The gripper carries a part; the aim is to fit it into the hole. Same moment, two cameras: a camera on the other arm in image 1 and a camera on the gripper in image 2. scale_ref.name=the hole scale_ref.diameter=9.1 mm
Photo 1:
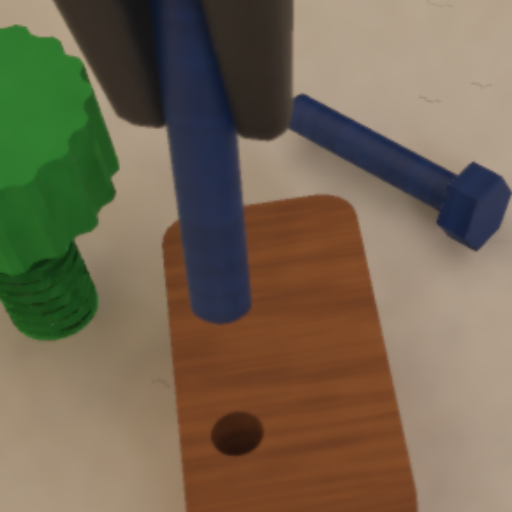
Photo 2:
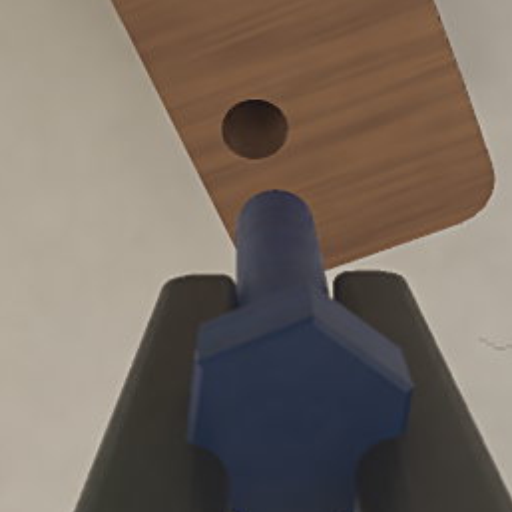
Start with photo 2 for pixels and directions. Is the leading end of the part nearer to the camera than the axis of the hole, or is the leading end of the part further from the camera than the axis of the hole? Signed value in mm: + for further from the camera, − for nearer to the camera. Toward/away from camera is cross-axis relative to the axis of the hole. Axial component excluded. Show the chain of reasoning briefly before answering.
Photo 2: tip at (275, 225), hole at (254, 129)
Photo 1: tip at (221, 310), hole at (237, 433)
Let g be the gap along the axis, d the offset away from photo 2's camera, and s the offset to the right in photo 2
s ≈ 2.4 mm
In photo 2 it looks 10.9 mm out along the axis: 0.44 g + 0.9 d - 0.01 s = 10.9
In photo 1 it looks 17.9 mm out along the axis: 0.57 g - 0.71 d - 0.42 s = 17.9
Solving: g = 30.0 mm, d = -2.5 mm
Answer: -2.5
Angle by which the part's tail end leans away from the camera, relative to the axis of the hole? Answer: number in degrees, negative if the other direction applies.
-16
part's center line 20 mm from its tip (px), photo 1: (208, 185)
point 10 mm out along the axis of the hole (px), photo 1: (226, 400)
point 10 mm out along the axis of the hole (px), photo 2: (254, 164)
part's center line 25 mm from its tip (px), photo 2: (282, 293)
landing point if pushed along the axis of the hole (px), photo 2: (272, 111)
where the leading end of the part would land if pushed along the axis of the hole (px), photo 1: (254, 423)
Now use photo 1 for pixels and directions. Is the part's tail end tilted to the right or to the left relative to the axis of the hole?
right
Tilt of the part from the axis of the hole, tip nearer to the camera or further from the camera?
nearer
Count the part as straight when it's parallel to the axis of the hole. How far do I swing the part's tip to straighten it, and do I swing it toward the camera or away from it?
13°, away from the camera
